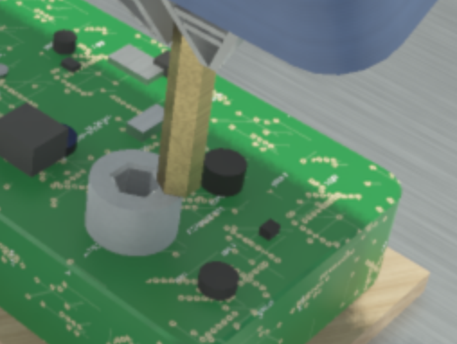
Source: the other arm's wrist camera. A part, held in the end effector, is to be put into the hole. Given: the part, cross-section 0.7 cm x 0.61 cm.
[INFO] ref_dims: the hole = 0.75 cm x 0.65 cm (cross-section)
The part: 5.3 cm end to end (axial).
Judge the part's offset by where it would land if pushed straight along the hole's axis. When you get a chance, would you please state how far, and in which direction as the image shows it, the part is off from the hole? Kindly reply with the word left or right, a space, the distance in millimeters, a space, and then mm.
right 6.5 mm
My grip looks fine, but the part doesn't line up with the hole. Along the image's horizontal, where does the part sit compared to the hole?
To the right of it.
